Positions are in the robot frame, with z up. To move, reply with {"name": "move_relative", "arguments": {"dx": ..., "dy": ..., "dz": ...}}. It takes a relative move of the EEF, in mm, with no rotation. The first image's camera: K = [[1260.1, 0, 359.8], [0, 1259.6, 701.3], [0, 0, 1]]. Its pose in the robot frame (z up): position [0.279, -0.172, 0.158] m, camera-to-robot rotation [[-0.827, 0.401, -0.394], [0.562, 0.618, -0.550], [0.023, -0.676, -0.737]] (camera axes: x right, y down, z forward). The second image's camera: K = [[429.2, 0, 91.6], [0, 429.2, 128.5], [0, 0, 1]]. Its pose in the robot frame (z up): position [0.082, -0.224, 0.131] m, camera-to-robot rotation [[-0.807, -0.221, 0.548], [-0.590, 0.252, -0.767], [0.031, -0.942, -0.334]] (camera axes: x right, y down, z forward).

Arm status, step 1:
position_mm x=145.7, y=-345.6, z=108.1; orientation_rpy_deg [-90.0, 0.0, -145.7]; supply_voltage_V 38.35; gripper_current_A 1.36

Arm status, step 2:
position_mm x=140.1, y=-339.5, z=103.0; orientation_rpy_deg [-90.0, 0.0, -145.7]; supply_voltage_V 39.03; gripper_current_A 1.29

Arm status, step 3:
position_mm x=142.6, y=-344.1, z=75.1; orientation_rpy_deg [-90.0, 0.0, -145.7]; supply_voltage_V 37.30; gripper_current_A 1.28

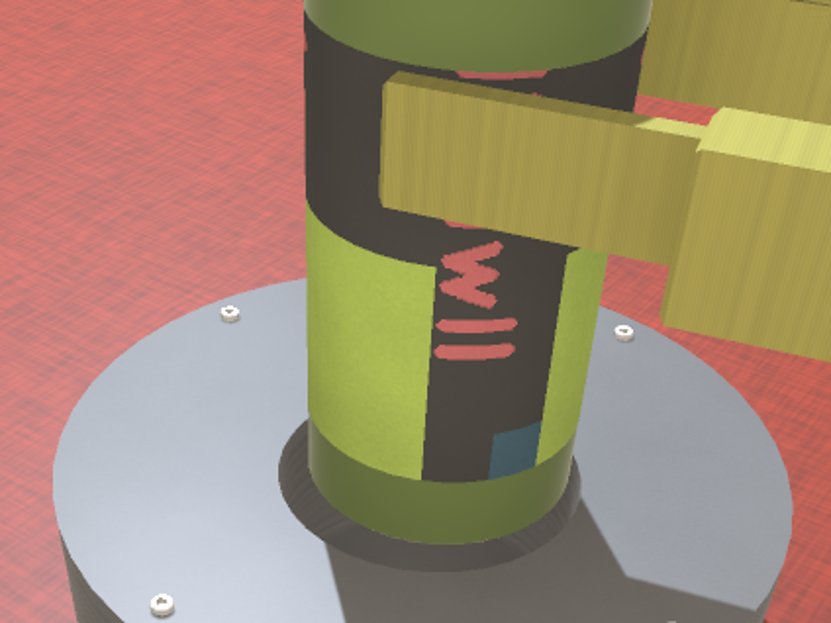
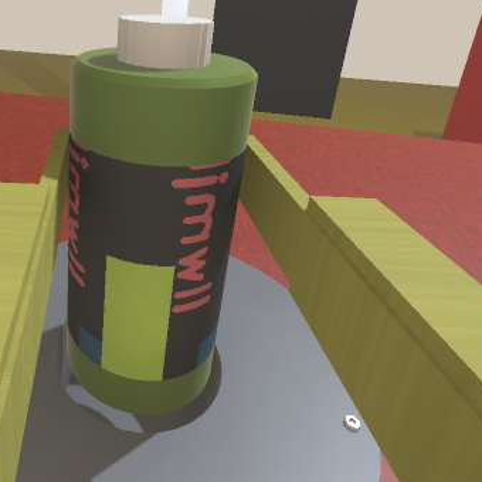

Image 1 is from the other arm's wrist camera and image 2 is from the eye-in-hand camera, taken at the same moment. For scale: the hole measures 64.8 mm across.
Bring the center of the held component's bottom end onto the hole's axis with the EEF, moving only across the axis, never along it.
{"name": "move_relative", "arguments": {"dx": 1.0, "dy": -1.5, "dz": 0.0}}
